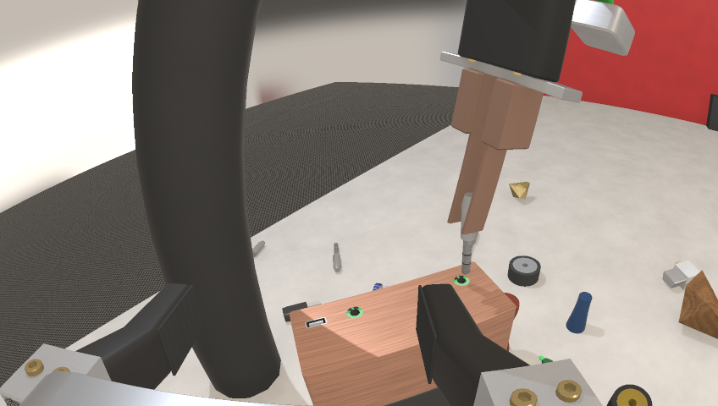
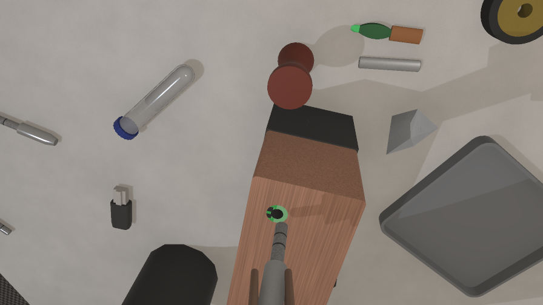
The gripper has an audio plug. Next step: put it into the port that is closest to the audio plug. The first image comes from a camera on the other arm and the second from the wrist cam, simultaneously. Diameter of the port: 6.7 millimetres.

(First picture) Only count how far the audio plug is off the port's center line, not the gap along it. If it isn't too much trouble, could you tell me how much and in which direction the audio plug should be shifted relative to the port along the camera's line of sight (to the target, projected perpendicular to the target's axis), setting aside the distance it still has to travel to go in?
2.4 mm away from the camera
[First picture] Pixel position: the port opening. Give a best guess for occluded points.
[461, 280]
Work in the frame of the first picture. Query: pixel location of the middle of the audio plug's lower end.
[465, 272]
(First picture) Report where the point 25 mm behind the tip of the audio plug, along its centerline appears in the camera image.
[467, 243]
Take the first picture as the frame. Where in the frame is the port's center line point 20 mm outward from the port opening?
[462, 258]
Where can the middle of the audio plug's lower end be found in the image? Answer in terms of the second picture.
[281, 225]
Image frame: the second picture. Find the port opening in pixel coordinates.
[277, 213]
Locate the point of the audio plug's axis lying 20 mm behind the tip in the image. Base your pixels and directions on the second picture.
[278, 252]
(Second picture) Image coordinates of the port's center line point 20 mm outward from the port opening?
[272, 238]
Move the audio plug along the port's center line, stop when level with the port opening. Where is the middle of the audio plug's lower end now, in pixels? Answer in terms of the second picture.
[283, 214]
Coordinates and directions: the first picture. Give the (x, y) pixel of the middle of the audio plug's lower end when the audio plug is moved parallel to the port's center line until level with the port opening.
[464, 282]
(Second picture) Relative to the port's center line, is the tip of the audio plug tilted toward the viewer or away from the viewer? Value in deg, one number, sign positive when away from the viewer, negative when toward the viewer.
0.1
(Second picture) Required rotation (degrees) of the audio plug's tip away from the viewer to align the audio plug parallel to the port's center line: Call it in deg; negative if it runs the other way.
-0.1
